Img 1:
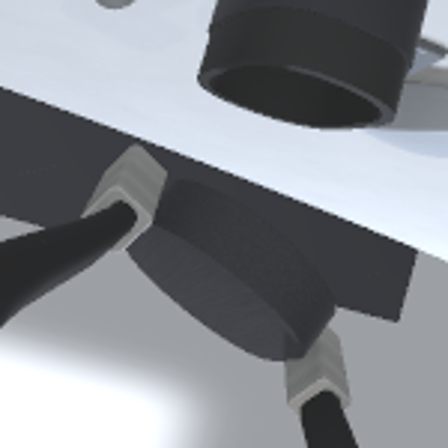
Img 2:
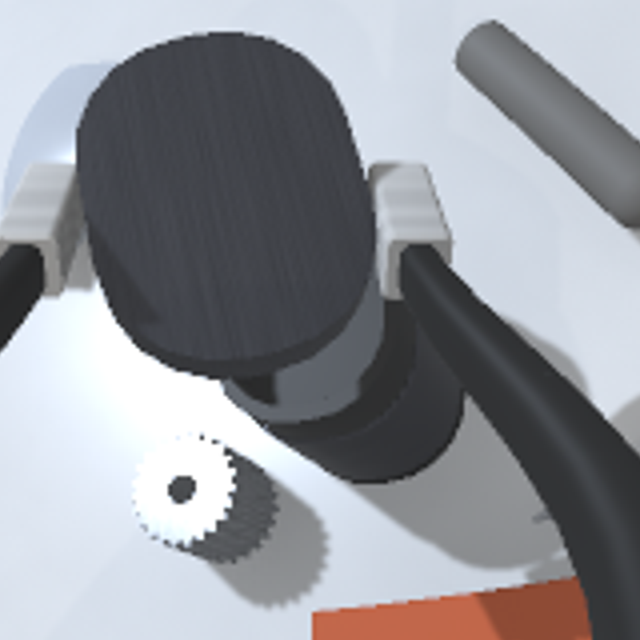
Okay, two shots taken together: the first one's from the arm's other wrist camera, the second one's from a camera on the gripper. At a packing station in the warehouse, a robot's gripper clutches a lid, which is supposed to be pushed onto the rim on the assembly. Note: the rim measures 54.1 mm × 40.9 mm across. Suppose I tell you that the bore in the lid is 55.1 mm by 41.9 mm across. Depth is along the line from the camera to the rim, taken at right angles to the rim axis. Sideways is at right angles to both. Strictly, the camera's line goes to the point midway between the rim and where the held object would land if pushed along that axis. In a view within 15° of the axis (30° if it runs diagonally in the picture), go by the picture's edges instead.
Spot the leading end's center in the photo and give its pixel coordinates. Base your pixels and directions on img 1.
(239, 256)

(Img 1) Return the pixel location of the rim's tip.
(291, 99)

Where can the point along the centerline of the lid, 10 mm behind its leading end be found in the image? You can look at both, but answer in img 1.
(212, 290)

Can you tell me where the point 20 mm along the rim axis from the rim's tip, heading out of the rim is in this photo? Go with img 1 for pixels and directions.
(268, 179)

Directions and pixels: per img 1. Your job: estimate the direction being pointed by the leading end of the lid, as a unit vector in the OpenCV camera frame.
[0.58, -0.76, 0.27]

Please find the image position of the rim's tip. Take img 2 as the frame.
(301, 296)

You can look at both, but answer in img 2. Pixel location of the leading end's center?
(224, 213)

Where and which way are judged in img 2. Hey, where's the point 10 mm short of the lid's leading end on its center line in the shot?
(222, 187)

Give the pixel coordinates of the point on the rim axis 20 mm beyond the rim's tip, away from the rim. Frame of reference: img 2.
(259, 254)

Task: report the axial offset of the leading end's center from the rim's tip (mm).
39.2 mm

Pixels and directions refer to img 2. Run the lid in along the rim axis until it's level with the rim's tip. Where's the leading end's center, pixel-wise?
(313, 303)

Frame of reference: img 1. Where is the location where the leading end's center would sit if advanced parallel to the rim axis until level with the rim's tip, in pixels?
(285, 94)

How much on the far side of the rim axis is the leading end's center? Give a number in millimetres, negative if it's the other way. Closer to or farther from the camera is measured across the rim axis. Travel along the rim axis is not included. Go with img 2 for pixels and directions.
-3.2

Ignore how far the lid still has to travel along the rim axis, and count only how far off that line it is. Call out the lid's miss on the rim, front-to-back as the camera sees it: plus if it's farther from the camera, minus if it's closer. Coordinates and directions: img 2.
-3.2 mm

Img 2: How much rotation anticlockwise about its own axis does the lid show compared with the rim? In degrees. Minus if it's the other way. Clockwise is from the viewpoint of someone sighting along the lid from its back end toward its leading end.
14

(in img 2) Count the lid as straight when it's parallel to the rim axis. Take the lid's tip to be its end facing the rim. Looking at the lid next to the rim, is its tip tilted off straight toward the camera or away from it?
Its tip is tilted off away from the camera.

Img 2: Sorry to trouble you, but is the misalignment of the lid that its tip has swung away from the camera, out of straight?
Yes

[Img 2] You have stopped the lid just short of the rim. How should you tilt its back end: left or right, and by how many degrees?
Left, 16°

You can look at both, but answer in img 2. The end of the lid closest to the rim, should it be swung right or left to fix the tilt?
It should be swung right.

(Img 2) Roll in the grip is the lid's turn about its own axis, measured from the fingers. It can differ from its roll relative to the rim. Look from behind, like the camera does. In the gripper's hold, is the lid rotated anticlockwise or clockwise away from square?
It's rotated anticlockwise by 13 degrees.

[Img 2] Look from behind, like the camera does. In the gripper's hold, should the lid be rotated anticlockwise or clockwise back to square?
It should be rotated clockwise by 13 degrees.

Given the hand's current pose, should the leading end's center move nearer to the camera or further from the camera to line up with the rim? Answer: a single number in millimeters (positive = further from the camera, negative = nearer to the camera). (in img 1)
2.9
